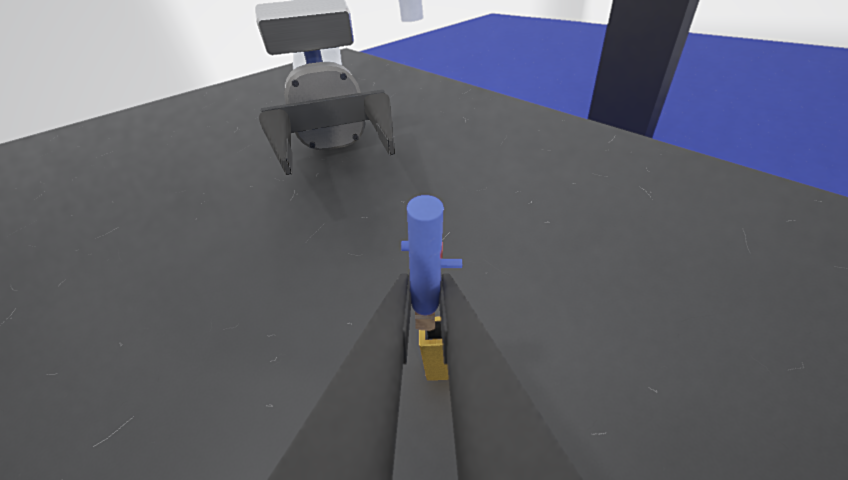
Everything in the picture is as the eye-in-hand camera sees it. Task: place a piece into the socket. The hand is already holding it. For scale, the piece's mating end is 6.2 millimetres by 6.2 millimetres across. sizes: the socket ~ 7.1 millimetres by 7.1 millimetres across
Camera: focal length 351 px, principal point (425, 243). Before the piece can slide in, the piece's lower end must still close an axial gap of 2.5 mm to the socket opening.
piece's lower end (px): (425, 327)
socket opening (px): (435, 329)
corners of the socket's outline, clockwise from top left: (425, 321), (445, 320), (446, 338), (425, 339)
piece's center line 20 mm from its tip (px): (425, 288)
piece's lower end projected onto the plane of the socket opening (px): (426, 331)
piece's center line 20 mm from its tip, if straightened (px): (418, 288)

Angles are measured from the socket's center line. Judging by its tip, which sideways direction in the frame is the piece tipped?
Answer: Left

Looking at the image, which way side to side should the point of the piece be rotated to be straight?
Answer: Right

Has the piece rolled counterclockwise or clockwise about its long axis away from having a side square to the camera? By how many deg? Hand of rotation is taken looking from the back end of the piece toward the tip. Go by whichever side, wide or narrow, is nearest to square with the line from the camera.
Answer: 1° clockwise

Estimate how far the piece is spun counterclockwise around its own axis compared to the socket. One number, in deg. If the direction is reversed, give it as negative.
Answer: -1
